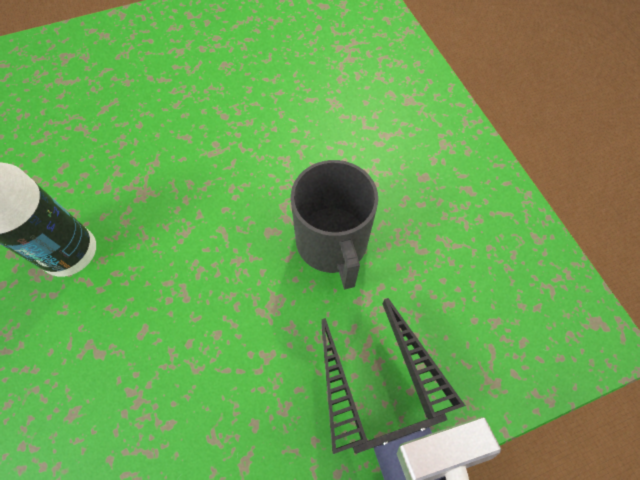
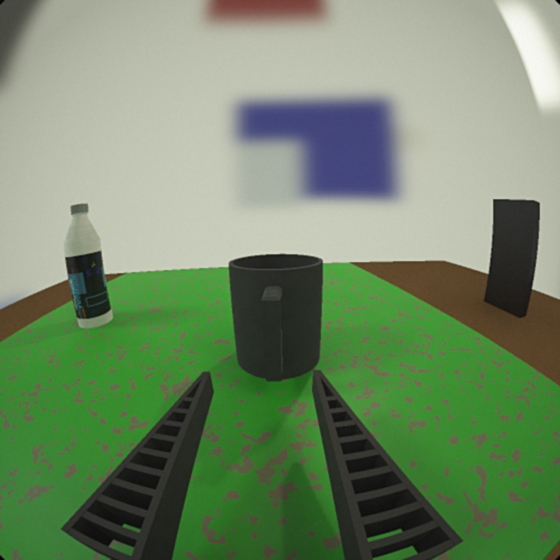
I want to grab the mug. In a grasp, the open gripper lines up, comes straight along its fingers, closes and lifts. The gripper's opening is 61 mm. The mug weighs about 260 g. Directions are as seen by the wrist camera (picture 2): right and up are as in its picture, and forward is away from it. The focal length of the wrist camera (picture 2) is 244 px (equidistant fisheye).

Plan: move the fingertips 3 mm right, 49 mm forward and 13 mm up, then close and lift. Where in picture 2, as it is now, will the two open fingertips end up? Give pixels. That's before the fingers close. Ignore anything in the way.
(230, 343) and (308, 341)

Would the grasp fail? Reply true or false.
false

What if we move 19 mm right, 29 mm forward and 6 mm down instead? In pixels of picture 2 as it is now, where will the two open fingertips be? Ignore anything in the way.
(249, 374) and (333, 371)

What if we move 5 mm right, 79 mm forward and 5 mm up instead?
(239, 343) and (306, 341)

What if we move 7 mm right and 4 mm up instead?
(223, 377) and (324, 374)

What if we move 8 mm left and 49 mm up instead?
(195, 303) and (300, 300)

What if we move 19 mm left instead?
(184, 379) and (281, 381)

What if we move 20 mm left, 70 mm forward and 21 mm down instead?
(212, 371) and (279, 371)

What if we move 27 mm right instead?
(256, 384) and (355, 378)
